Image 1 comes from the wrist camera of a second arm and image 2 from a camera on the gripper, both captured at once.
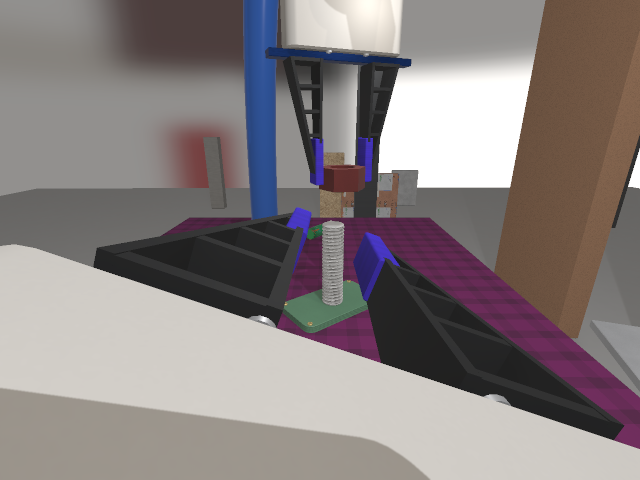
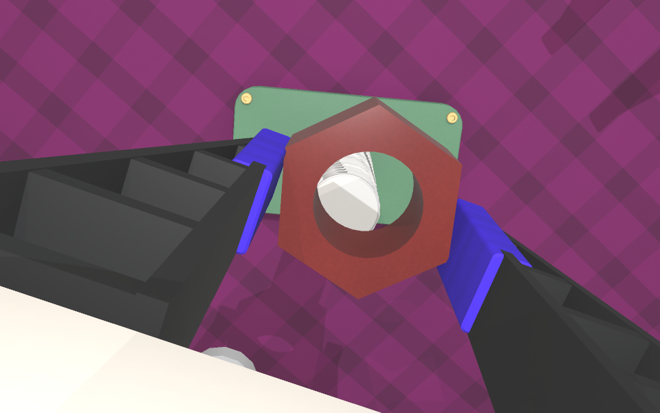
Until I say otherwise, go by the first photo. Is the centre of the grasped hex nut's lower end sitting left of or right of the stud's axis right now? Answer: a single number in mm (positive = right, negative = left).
8
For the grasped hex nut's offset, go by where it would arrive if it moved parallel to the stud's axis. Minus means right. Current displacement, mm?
-8 mm
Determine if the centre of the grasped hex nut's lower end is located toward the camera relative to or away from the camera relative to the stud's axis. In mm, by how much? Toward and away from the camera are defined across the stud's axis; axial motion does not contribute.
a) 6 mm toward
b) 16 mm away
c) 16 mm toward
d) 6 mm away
c
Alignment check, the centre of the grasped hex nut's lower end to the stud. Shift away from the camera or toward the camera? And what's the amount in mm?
Away, 16 mm
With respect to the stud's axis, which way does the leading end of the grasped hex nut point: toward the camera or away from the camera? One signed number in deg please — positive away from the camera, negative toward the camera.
0
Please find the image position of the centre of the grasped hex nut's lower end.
(342, 188)
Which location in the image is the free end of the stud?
(333, 224)
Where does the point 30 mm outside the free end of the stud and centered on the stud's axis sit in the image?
(333, 195)
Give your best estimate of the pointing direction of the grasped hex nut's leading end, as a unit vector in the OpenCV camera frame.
[0.01, 0.95, 0.32]
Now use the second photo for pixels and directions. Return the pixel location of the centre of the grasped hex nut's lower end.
(365, 184)
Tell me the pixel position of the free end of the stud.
(344, 209)
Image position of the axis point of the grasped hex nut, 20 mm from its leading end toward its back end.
(368, 205)
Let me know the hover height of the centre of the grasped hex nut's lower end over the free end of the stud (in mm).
40 mm
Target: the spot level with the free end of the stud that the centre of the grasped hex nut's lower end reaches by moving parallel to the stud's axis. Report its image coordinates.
(361, 156)
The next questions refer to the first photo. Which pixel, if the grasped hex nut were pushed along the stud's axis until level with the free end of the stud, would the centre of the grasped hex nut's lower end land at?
(341, 228)
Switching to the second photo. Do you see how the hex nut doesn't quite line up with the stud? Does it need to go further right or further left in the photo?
It needs to go further left.
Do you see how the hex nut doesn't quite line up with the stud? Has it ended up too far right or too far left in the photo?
It's ended up too far right.
